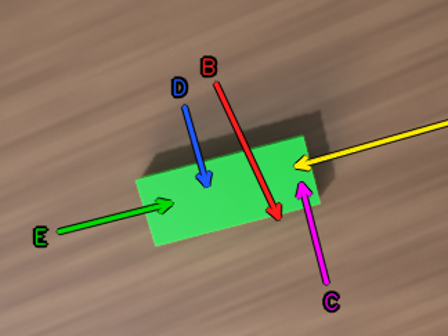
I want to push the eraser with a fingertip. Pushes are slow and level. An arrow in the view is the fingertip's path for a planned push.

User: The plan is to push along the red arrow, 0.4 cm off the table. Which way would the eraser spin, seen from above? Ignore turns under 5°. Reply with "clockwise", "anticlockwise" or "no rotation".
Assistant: clockwise
